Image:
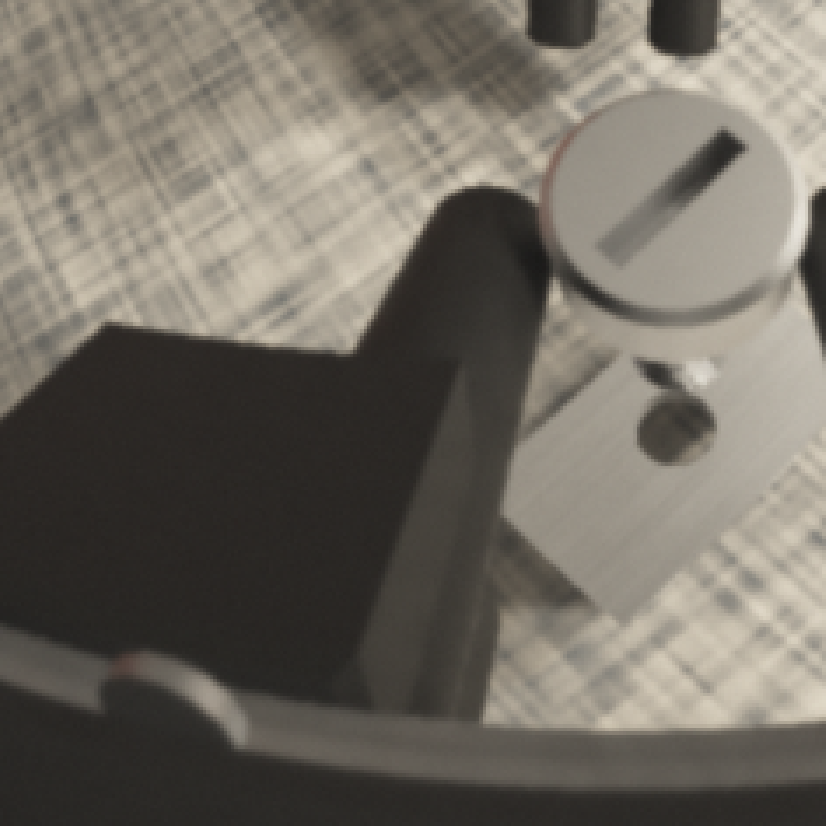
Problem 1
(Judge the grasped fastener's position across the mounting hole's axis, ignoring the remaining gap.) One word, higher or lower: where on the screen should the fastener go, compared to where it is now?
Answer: lower

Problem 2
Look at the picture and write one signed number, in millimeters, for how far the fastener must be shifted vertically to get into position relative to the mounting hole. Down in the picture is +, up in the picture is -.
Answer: +3.1 mm
